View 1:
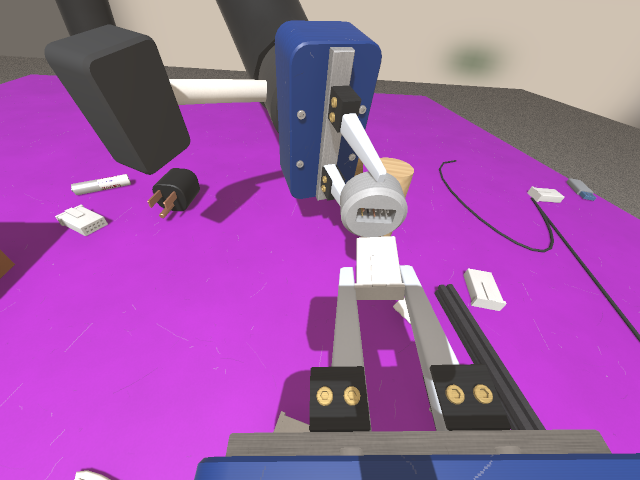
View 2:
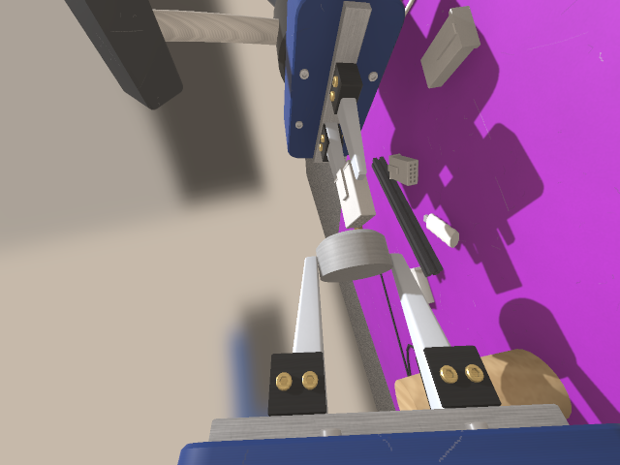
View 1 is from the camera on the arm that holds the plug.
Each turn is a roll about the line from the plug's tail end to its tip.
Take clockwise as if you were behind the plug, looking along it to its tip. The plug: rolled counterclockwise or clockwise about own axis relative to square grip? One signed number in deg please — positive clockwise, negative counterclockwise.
-7
